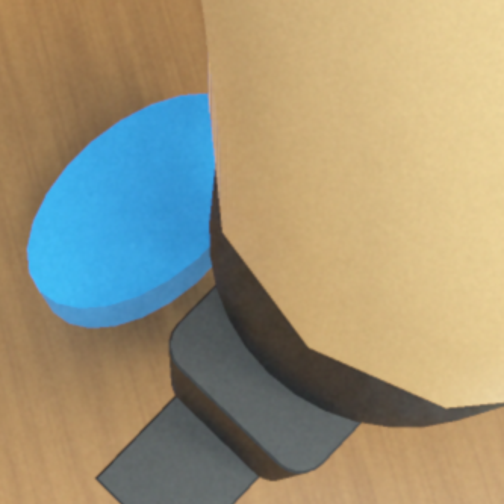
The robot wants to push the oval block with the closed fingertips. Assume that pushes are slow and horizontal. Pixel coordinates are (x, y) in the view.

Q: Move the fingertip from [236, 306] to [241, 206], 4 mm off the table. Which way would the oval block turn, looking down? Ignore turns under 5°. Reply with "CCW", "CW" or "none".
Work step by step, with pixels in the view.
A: In the view, it goes mostly up.
The center of mass is at [146, 215]. Projected to the push's height, it's at [147, 226].
The push's line passes right of the center of mass.
Pushing up, right of the center of mass, turns it counterclockwise.
Answer: CCW
